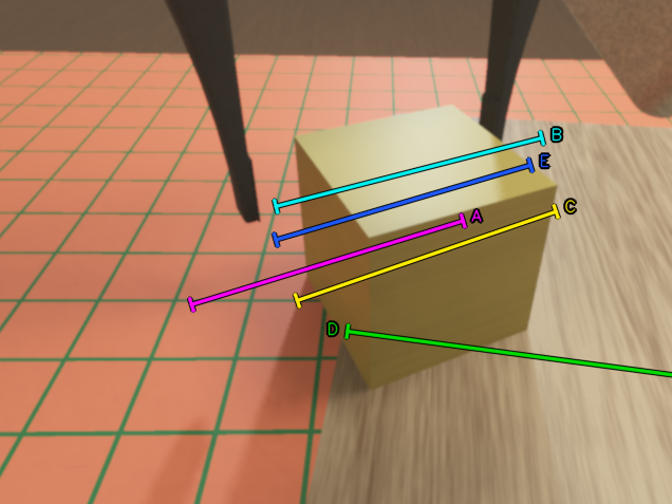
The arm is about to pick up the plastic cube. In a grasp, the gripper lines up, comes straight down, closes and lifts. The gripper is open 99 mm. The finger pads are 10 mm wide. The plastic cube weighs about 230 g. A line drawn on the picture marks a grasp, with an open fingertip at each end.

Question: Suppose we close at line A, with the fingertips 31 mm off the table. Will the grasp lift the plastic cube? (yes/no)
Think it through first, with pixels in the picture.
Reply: Open fingertips: (191, 304) and (463, 220)
Way in: a finger hits the plastic cube at (463, 137).
Answer: no
